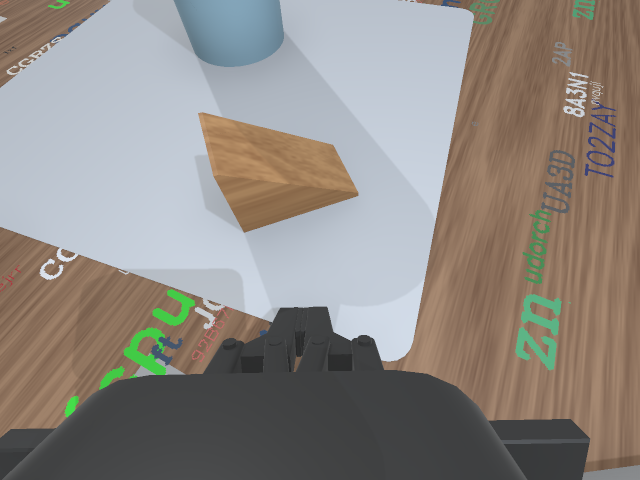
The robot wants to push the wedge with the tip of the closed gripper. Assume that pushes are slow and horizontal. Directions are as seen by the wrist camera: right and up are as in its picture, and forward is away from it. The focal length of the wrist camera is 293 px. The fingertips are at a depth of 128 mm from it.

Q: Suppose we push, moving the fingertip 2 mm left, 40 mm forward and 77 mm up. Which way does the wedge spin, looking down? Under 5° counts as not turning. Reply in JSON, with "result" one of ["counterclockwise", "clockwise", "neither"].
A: {"result": "counterclockwise"}
